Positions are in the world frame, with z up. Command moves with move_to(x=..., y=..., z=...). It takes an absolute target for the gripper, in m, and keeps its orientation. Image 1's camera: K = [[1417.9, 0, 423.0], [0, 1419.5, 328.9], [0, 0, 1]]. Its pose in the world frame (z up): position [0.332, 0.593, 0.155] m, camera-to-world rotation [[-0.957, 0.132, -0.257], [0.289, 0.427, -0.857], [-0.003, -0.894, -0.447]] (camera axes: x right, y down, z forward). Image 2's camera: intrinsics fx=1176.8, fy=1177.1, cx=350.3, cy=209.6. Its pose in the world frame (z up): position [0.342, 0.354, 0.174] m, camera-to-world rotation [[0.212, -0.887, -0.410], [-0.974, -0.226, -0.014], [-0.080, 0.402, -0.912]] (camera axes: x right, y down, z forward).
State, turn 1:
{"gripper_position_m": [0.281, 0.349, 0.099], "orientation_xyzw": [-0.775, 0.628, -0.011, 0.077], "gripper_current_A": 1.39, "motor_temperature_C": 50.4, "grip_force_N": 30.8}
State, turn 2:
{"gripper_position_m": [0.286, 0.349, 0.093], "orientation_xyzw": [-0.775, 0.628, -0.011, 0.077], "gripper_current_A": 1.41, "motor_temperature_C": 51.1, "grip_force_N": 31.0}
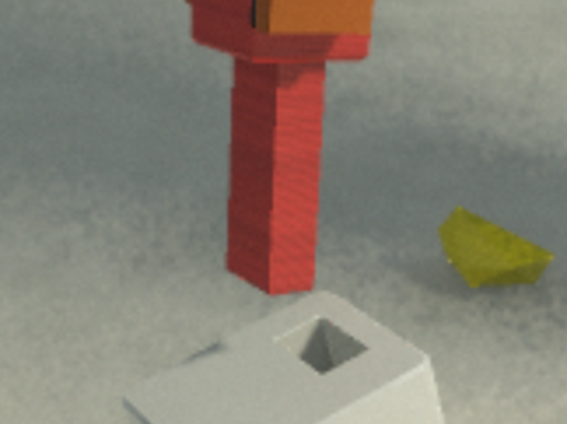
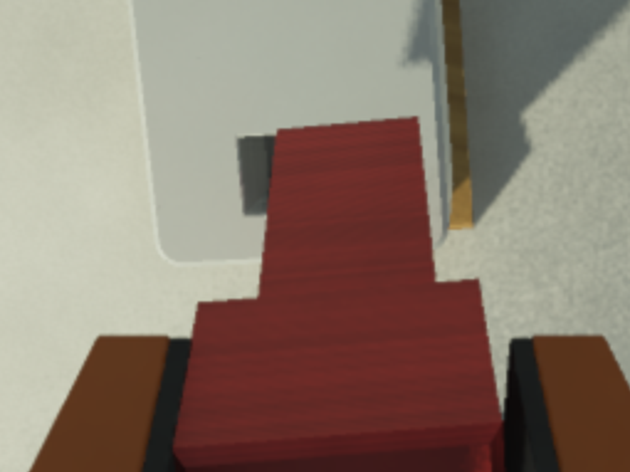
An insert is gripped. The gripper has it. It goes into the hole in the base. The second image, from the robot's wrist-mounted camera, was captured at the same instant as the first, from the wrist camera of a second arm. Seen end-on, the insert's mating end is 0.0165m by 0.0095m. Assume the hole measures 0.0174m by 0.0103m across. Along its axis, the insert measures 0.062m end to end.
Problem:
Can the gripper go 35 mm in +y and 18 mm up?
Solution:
move_to(x=0.286, y=0.384, z=0.111)
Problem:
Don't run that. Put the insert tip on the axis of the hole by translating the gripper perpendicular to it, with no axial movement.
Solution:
move_to(x=0.280, y=0.355, z=0.094)
